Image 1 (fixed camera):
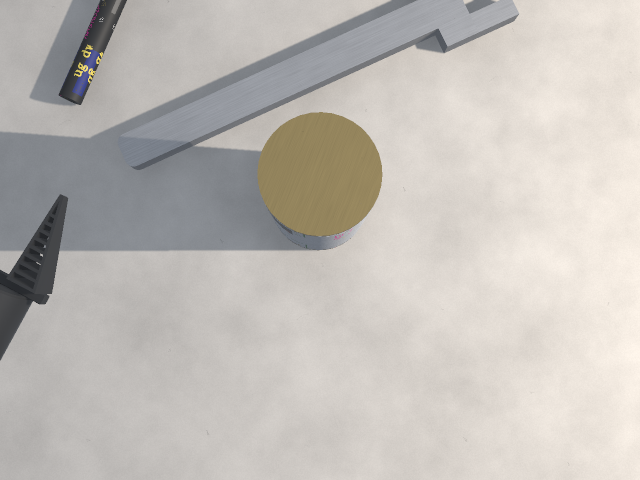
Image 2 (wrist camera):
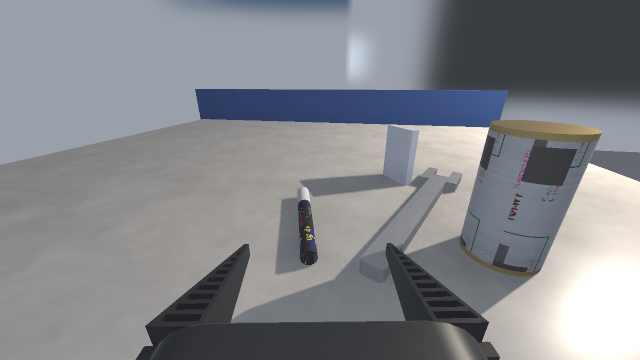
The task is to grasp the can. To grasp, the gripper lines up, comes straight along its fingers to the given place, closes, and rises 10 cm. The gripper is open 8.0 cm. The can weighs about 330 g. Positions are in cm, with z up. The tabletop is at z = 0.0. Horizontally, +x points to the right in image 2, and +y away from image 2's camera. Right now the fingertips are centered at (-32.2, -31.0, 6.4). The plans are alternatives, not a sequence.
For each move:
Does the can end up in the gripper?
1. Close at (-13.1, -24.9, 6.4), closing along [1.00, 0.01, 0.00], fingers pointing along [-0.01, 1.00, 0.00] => No.
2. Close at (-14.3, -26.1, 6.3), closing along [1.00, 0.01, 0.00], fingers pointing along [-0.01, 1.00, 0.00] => No.
